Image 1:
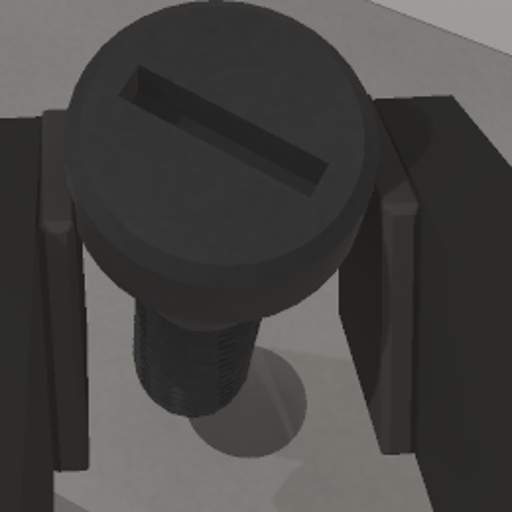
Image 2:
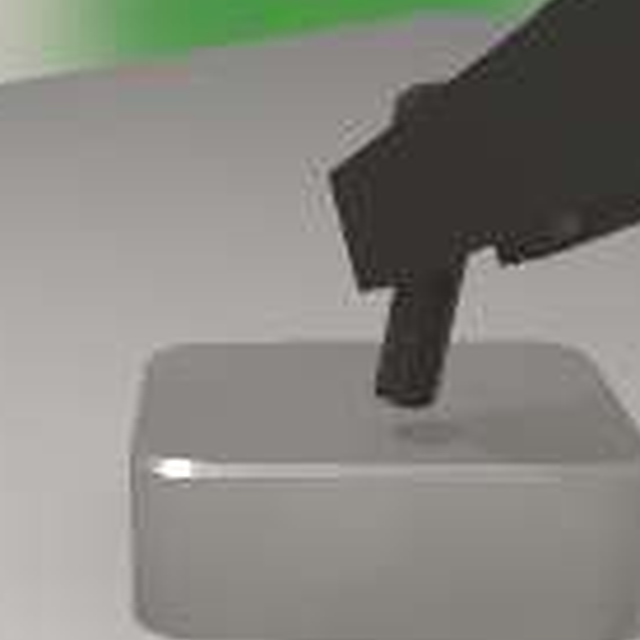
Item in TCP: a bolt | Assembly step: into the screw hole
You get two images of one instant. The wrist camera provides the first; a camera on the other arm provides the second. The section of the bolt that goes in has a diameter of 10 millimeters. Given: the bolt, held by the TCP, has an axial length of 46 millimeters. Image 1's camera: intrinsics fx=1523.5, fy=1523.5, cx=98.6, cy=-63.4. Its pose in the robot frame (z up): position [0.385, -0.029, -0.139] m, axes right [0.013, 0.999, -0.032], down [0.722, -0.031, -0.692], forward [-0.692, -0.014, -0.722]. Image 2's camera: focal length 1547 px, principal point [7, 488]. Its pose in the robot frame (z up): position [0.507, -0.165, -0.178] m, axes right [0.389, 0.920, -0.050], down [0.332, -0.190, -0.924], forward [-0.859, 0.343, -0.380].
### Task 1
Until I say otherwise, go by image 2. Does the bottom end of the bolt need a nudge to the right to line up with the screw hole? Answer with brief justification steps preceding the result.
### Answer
Bottom at [404, 394], screw hole at [428, 432]
Gap along the axis ≈ 7.2 mm
Pushed straight in, it lands at [402, 438]
Its miss has a component of 26.1 px to the left
Scale that way ≈ 6.6 px/mm
Offset = 26.1 / 6.6 = 4.0 mm
Final answer: yes

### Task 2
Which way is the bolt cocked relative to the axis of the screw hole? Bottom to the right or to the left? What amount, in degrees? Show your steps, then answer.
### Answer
Bottom at [404, 394]
10 mm back along its center line: [416, 336]
If it were straight, that would be at [407, 332]
The difference has a component of 9.3 px to the right
At about 6.82 px/mm, that's 9.3 / 6.82 = 1.4 mm
Its tail end leans asin(1.4 / 10) = 8° that way, so its bottom points to the left
Final answer: left, 8°

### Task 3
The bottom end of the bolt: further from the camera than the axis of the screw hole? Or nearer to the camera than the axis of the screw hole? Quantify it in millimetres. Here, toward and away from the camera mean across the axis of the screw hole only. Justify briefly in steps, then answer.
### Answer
Image 2: bottom at [404, 394], screw hole at [428, 432]
Image 1: bottom at [191, 360], screw hole at [245, 399]
Let g be the gap along the axis, d the offset away from image 2's camera, and s the offset to the right in image 2
s ≈ -4.0 mm
In image 2 it looks 5.7 mm out along the axis: 0.94 g + 0.35 d = 5.7
In image 1 it looks 2.7 mm out along the axis: 0.45 g + 0.78 d - 0.43 s = 2.7
Solving: g = 7.1 mm, d = -2.9 mm
Final answer: nearer, 2.9 mm

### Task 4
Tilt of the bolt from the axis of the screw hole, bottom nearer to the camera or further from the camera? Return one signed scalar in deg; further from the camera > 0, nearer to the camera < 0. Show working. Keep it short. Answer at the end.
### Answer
If it were straight, the bolt would be seen about 71° from end-on
It's seen about 63° from end-on
Its tail end leans 71 - 63 = 8° nearer to the camera, so its bottom points further from the camera
Final answer: 8
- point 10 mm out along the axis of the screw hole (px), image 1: [249, 343]
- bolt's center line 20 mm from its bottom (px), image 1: [201, 280]
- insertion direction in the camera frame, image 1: [0.03, 0.69, 0.72]
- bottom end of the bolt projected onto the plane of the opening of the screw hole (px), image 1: [190, 400]
